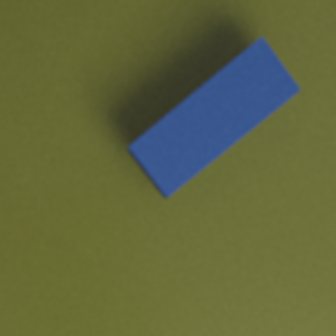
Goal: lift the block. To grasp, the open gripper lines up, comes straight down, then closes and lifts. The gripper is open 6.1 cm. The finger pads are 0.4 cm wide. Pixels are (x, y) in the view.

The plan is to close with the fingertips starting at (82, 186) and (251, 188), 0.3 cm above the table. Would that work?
No.
